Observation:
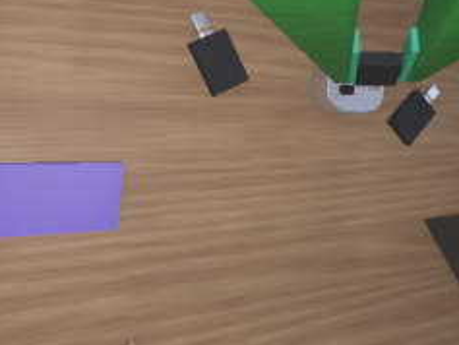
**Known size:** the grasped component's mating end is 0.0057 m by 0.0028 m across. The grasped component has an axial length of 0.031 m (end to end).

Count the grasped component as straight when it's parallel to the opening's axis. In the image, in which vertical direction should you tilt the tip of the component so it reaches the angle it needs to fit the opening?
Up
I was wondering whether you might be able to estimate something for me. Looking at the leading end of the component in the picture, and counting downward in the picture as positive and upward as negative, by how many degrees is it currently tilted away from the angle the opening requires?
+17°
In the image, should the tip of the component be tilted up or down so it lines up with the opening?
up
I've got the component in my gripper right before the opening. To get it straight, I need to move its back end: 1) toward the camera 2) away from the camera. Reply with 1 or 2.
2
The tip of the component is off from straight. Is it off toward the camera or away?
away
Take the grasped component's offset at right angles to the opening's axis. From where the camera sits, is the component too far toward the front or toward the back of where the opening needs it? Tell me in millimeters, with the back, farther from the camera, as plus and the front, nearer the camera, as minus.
+3.6 mm
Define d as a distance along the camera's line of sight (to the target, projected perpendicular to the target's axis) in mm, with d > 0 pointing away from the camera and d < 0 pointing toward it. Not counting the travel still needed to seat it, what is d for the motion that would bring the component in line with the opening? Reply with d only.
-3.6
